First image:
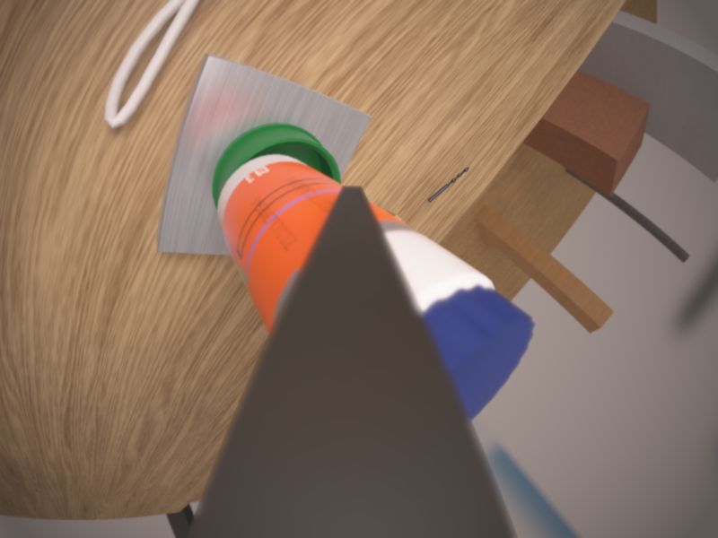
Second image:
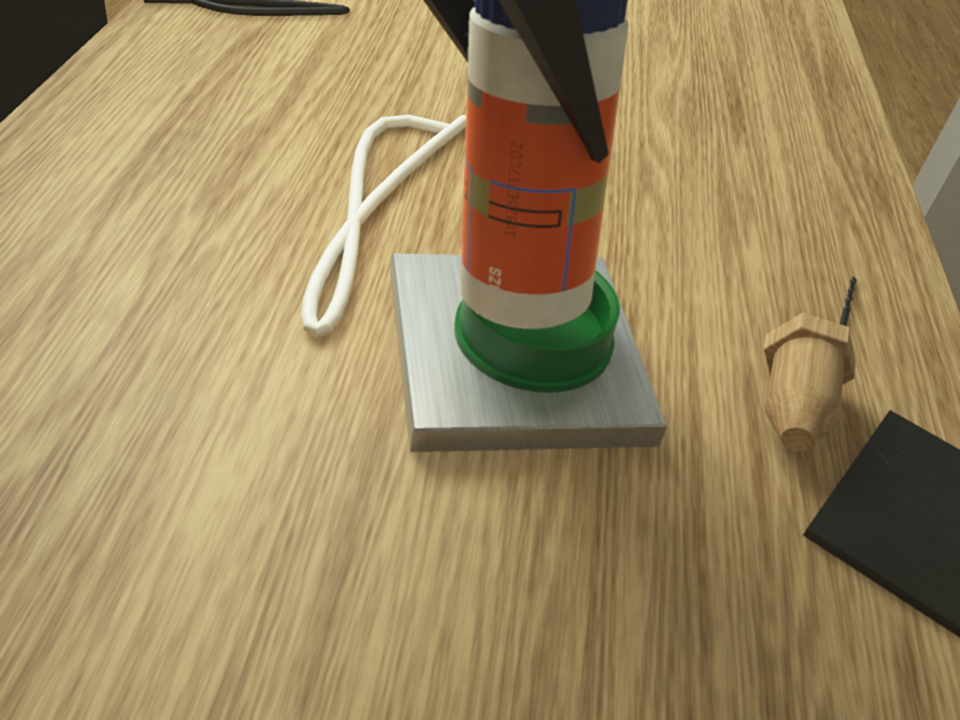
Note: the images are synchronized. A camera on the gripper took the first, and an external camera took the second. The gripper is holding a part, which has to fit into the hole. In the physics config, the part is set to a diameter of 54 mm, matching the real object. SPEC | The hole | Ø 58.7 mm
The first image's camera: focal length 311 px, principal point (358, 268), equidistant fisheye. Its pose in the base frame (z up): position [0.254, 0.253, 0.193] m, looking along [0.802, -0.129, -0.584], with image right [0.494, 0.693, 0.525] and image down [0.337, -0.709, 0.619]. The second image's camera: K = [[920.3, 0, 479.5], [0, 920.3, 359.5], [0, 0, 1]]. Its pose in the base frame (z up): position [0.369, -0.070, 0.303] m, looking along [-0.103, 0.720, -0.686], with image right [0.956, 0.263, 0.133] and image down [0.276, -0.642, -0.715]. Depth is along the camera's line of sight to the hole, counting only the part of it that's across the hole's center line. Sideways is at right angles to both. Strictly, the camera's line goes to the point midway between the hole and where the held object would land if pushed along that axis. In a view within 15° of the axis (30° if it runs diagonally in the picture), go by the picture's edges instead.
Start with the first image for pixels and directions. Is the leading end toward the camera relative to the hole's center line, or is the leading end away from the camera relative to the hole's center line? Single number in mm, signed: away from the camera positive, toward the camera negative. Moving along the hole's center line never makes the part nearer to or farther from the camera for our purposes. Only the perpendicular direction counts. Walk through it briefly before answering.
The first image: leading end at (270, 207), hole at (285, 199)
The second image: leading end at (525, 294), hole at (542, 296)
Let g be the gap along the axis, d the offset away from the first image's camera, and s the offset to the right in the first image
s ≈ -8.7 mm
In the first image it looks -1.5 mm out along the axis: 0.58 g + 0.81 d + 0.04 s = -1.5
In the second image it looks -1.0 mm out along the axis: 0.78 g - 0.21 d + 0.59 s = -1.0
Solving: g = 4.1 mm, d = -4.4 mm
Answer: -4.4
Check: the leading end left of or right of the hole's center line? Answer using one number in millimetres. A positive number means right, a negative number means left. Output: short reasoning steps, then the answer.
Leading end at (270, 207), hole at (285, 199)
Gap along the axis ≈ 4.1 mm
Pushed straight in, it lands at (267, 203)
Its miss has a component of 17.1 px left
Scale that way ≈ 1.96 px/mm
Offset = 17.1 / 1.96 = 8.7 mm
Answer: -8.7
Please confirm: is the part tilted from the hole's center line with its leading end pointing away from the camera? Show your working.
Leading end at (270, 207)
30 mm back along its center line: (291, 231)
If it were straight, that would be at (292, 240)
The difference has a component of 7.5 px toward the camera
At about 1.75 px/mm, that's 7.5 / 1.75 = 4.3 mm
Its tail end leans asin(4.3 / 30) = 8° that way, so its leading end points away from the camera
Answer: yes
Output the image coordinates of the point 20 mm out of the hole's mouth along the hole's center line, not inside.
(300, 218)
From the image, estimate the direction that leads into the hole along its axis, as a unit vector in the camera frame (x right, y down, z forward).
[-0.53, -0.62, 0.58]
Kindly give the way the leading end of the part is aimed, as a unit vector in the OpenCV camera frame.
[-0.53, -0.50, 0.69]
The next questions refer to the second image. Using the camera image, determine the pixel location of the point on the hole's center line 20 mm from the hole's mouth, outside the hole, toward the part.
(551, 258)
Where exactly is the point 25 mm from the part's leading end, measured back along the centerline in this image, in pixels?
(530, 240)
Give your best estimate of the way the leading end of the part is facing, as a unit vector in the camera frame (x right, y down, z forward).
[-0.04, 0.81, 0.59]
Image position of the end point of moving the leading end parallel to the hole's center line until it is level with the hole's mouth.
(523, 302)
